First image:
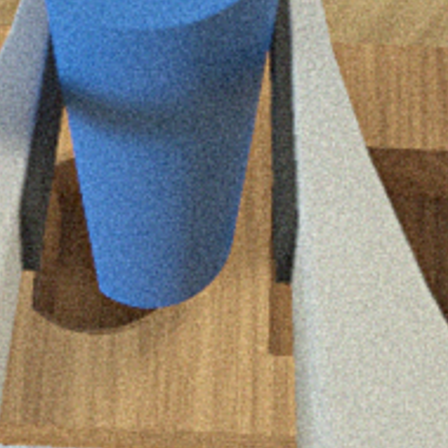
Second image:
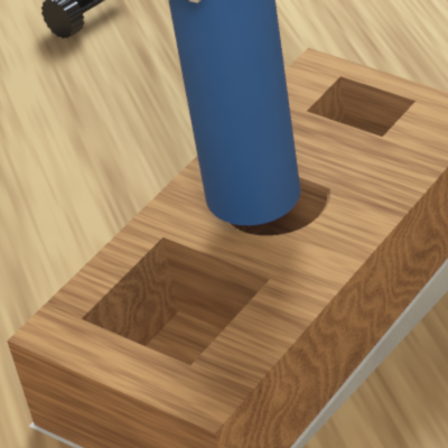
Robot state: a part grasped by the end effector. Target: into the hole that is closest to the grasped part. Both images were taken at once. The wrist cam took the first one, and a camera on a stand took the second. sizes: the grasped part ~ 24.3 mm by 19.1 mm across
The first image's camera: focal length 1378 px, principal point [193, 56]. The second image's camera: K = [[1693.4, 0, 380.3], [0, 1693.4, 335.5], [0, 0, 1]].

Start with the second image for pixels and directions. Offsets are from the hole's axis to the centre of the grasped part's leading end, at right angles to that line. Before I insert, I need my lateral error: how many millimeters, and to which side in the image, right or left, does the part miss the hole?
5.0 mm, left

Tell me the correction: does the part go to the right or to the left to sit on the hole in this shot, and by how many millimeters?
To the right, 5.0 millimeters

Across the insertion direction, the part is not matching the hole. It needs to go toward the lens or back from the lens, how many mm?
Back from the lens, 6.1 mm.

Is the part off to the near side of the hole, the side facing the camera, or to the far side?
near
